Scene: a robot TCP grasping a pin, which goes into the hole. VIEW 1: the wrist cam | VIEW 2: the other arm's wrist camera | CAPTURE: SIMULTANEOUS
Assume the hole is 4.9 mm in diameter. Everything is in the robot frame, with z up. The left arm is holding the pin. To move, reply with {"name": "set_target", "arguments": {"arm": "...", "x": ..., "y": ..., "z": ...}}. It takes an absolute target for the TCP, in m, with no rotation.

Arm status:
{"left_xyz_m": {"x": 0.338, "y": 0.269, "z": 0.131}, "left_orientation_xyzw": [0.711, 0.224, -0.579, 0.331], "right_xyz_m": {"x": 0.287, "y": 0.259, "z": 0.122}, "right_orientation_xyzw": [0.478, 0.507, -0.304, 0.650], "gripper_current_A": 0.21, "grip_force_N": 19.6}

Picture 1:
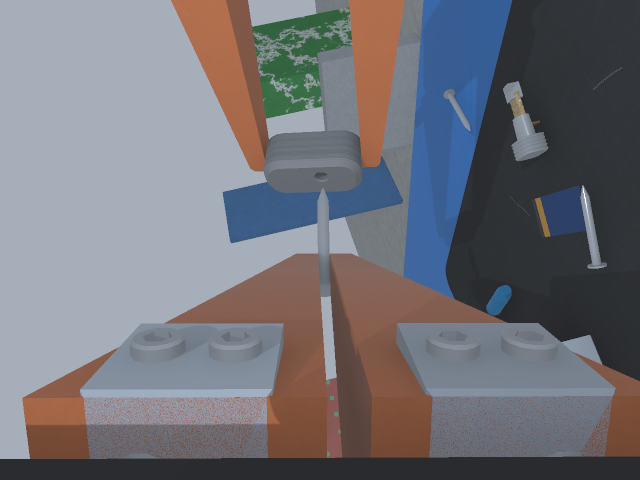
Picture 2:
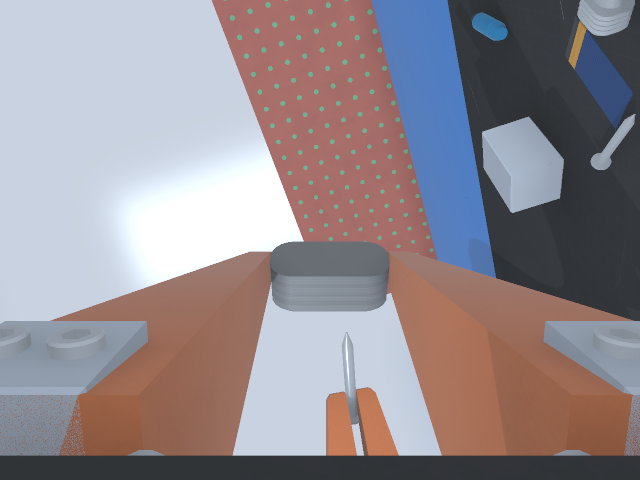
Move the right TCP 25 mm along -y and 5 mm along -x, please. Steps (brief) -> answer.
Now at {"x": 0.287, "y": 0.259, "z": 0.122}
Move by {"x": -0.005, "y": -0.025, "z": 0.000}
x: 0.287 - 0.005 = 0.282
y: 0.259 - 0.025 = 0.234
z: 0.122 + 0.000 = 0.122
Final answer: {"name": "set_target", "arguments": {"arm": "right", "x": 0.282, "y": 0.234, "z": 0.122}}
